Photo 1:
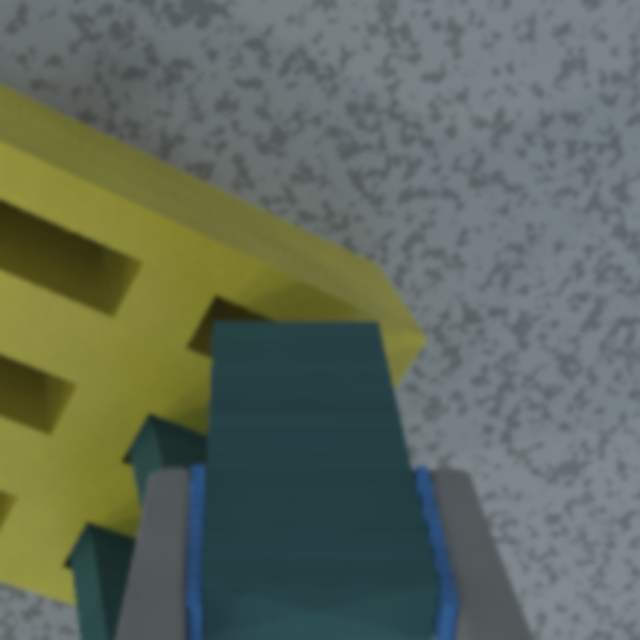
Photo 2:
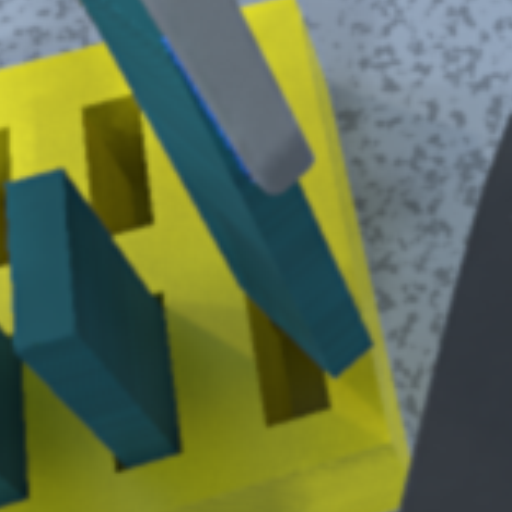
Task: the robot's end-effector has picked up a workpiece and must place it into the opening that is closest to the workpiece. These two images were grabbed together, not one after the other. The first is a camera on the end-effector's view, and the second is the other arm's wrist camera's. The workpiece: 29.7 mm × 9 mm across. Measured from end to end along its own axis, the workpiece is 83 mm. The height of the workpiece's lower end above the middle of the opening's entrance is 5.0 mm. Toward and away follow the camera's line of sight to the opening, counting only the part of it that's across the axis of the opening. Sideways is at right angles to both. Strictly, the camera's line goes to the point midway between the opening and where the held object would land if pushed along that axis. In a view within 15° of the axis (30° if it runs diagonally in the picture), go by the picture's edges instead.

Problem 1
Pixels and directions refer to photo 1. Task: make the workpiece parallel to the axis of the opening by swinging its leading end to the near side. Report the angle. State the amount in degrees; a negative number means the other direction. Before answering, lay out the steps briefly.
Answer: If it were straight, the workpiece would be seen about 30° from end-on
It's seen about 24° from end-on
Its tail end leans 30 - 24 = 6° to the near side, so its leading end points to the far side
Answer: 6
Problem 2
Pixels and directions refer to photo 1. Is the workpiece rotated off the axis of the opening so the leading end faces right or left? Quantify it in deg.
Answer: right, 8°
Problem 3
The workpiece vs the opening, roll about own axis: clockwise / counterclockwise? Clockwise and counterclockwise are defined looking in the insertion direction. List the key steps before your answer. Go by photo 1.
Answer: Across its leading end, its midline runs from (213, 343) to (377, 343)
Matched to the opening, that would run from (223, 306) to (365, 379)
So it's rolled about 29° counterclockwise
Answer: counterclockwise
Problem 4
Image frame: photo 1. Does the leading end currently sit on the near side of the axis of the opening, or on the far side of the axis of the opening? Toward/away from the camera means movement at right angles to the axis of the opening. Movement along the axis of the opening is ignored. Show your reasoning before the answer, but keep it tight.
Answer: Photo 1: leading end at (295, 343), opening at (276, 354)
Photo 2: leading end at (305, 316), opening at (284, 336)
Let g be the gap along the axis, d the offset away from photo 1's camera, and s the offset to the right in photo 1
s ≈ 4.0 mm
In photo 1 it looks -0.3 mm out along the axis: 0.5 g + 0.87 d - 0.01 s = -0.3
In photo 2 it looks 1.1 mm out along the axis: 0.46 g - 0.52 d - 0.72 s = 1.1
Solving: g = 5.0 mm, d = -3.2 mm
Answer: near side
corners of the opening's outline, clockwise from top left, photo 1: (215, 294), (364, 359), (332, 410), (185, 348)
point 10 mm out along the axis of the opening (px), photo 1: (287, 379)
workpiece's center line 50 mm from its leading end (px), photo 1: (307, 482)
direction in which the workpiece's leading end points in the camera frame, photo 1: [0.01, -0.49, 0.87]
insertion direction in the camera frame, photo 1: [-0.17, -0.52, 0.83]
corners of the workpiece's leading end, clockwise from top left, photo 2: (240, 289), (279, 258), (375, 346), (335, 380)
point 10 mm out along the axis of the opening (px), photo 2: (271, 313)
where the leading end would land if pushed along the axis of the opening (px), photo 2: (311, 328)
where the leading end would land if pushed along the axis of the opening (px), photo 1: (289, 331)
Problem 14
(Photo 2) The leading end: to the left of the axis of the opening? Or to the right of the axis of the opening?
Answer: right
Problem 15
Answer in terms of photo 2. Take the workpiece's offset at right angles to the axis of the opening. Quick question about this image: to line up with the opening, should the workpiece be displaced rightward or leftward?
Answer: It should be displaced leftward.
